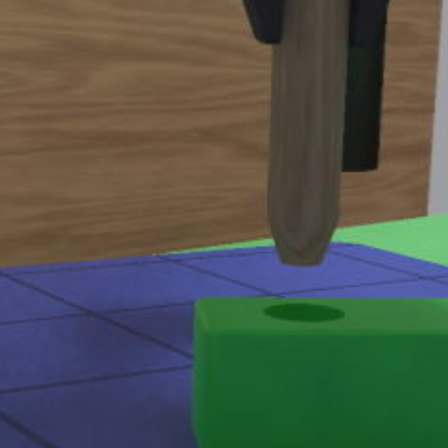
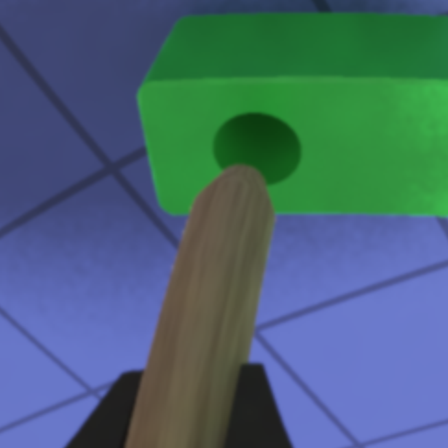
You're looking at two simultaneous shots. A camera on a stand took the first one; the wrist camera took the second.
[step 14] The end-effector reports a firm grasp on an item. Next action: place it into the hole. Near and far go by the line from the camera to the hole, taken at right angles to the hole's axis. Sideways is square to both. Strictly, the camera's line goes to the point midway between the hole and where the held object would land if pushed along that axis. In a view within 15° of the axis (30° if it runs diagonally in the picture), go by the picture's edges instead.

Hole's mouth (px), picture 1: (304, 312)
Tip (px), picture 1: (300, 262)
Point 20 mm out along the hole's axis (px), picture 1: (309, 197)
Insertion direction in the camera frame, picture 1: [-0.03, 0.95, 0.30]
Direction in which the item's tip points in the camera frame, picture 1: [-0.03, 0.95, 0.30]
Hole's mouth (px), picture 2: (256, 150)
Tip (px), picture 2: (241, 184)
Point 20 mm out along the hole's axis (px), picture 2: (235, 232)
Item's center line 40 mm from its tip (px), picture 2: (191, 396)
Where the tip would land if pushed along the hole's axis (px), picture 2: (251, 150)
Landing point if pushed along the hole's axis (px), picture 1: (298, 312)
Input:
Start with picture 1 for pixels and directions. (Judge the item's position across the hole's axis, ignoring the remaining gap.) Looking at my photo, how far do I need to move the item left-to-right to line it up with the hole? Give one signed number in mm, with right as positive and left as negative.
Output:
+0.9 mm
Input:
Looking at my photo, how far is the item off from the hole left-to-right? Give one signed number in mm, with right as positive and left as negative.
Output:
-0.9 mm
